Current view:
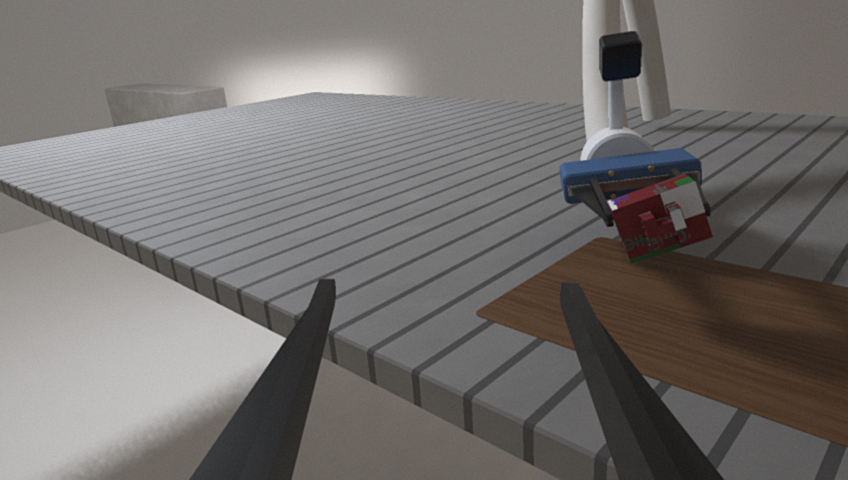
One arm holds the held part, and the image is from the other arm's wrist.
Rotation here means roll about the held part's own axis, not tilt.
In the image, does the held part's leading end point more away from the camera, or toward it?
Toward

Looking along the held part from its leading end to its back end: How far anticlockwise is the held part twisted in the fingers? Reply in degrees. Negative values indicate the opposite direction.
+14

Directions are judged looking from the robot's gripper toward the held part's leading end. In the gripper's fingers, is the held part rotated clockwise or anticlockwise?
Clockwise

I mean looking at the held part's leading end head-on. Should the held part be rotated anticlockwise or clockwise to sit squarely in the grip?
Clockwise

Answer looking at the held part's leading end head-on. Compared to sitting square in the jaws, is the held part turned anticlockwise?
Yes
